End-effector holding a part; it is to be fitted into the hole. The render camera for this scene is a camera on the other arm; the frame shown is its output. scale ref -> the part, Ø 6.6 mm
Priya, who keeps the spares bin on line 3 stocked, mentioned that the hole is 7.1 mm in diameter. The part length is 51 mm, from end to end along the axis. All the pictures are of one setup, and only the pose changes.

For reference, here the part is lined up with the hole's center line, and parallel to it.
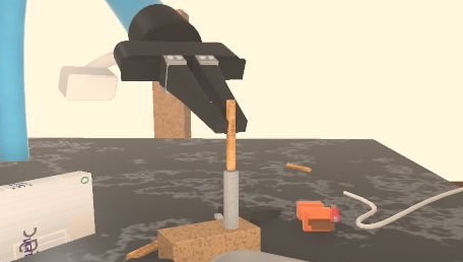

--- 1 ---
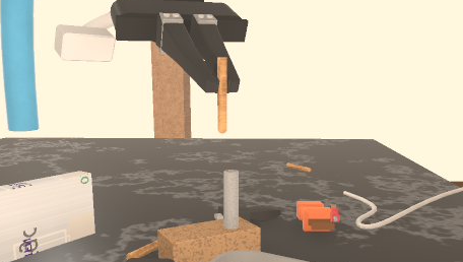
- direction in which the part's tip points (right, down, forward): [0.02, 0.98, 0.18]

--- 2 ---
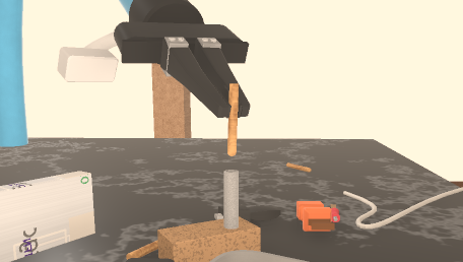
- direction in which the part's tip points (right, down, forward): [-0.02, 0.98, 0.18]

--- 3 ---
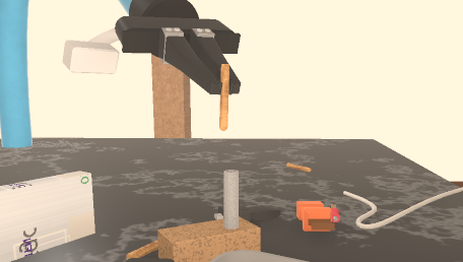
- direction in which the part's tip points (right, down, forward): [-0.03, 1.00, -0.05]

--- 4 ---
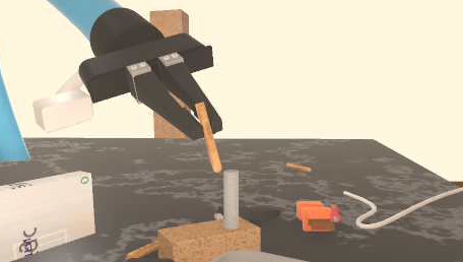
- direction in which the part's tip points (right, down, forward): [0.27, 0.93, 0.25]

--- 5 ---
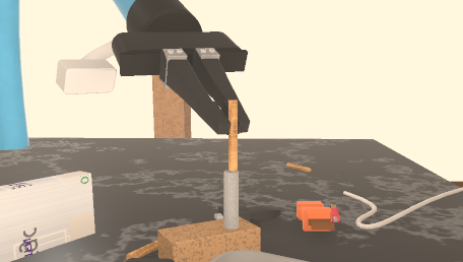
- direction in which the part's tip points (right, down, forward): [0.03, 0.97, 0.24]

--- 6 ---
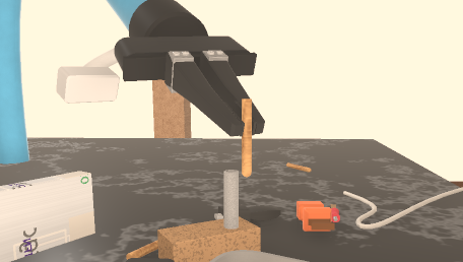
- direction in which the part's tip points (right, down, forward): [0.02, 0.98, 0.18]

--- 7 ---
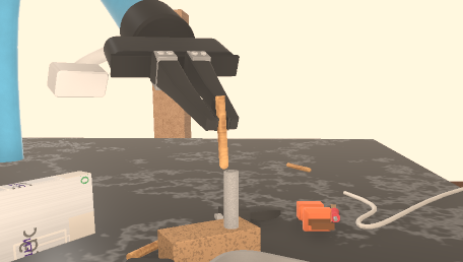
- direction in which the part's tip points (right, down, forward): [0.08, 0.97, 0.22]
